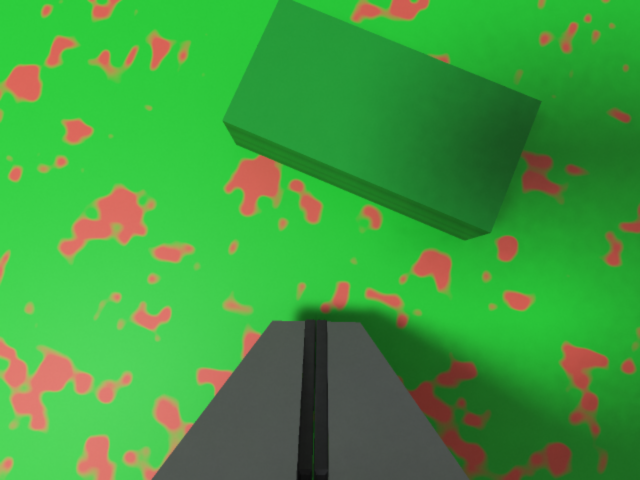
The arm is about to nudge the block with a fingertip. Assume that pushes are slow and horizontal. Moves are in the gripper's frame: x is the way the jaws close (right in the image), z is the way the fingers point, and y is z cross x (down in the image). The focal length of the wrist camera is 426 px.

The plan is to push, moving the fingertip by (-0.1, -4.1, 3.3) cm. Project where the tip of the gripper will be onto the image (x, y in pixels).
(317, 93)

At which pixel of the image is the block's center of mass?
(377, 124)

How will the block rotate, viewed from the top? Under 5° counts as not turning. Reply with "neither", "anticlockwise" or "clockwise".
clockwise
